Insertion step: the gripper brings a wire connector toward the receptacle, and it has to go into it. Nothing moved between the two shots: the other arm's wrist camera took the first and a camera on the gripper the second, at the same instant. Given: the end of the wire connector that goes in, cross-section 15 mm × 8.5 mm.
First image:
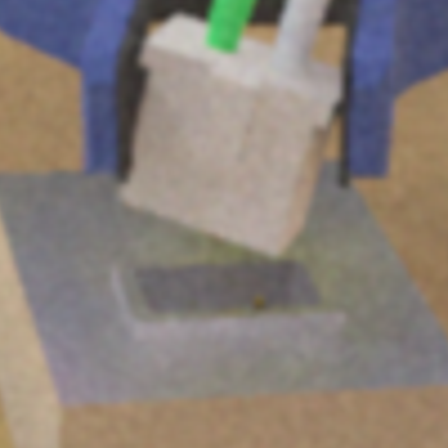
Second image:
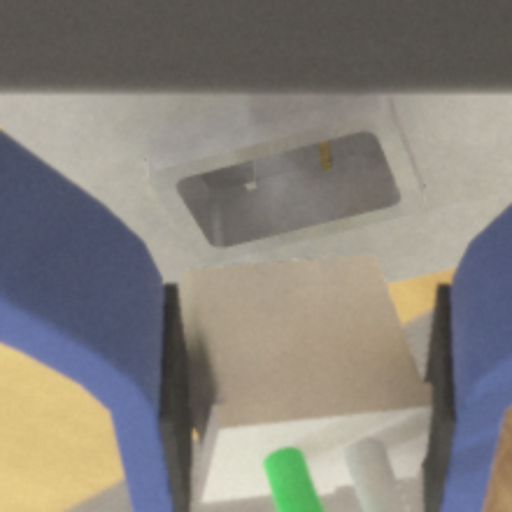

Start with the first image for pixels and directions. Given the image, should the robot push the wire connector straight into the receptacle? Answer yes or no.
No. Tilt the wire connector's rear end 11.4° to the left and 2.5° toward the viewer, pivoting on its leading end. Turn it 29.1° anticlockwise, as seen from its rear end. Move the wire connector 2.0 mm to the right and 2.0 mm away from the viewer. Then slide it straight in.

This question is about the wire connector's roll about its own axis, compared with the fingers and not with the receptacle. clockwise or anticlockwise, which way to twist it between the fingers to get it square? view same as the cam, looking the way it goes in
anticlockwise

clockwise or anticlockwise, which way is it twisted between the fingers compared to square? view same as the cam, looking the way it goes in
clockwise
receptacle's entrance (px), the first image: (227, 286)
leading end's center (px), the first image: (209, 214)
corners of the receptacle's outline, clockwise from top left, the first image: (131, 267), (301, 259), (325, 305), (149, 313)
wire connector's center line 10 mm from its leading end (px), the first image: (239, 107)
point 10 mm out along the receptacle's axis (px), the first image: (234, 182)
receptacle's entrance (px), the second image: (289, 192)
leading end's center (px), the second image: (272, 296)
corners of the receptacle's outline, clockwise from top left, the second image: (170, 181), (373, 128), (404, 203), (213, 250)
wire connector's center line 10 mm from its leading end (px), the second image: (306, 404)
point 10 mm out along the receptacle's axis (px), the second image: (298, 303)
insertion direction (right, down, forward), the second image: [-0.07, -0.91, 0.42]
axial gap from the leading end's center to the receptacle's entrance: 7.8 mm
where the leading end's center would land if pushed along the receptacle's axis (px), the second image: (266, 211)
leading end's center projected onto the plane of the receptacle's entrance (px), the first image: (204, 295)
